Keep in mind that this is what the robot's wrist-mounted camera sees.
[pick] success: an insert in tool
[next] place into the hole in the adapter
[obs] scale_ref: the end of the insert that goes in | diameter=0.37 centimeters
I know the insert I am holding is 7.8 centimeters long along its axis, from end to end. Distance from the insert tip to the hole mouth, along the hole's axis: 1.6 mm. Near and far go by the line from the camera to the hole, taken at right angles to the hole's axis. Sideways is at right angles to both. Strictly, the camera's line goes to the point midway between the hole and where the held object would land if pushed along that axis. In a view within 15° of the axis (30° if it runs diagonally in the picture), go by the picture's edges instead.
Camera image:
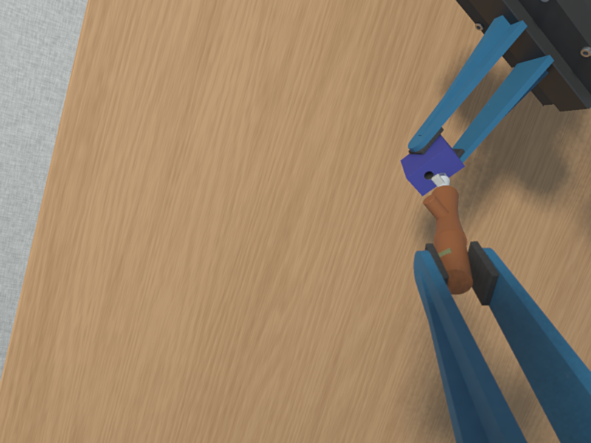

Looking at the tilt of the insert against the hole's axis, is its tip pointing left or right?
Right
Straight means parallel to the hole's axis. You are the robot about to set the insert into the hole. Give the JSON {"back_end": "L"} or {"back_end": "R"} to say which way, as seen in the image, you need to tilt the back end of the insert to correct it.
{"back_end": "R"}
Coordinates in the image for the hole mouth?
(428, 175)
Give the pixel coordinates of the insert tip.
(442, 176)
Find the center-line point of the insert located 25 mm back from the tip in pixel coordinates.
(445, 200)
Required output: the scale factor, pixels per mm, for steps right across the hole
2.2
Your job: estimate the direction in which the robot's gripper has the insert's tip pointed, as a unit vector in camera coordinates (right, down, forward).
[0.27, -0.52, 0.81]
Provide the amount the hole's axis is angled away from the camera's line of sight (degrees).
26
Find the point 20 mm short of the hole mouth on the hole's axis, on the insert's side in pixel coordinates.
(437, 193)
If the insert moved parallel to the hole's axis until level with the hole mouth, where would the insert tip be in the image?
(441, 174)
